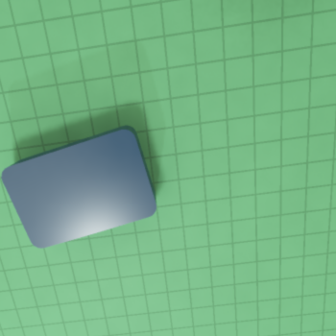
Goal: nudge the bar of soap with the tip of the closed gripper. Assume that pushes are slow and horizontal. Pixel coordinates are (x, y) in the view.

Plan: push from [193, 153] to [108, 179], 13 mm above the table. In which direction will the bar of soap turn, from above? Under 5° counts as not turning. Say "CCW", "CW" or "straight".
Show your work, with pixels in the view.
In the view, it goes mostly left.
The center of mass is at [83, 187].
The push's line passes through the center of mass.
Pushing left, through the center of mass, slides it with almost no turn.
Answer: straight
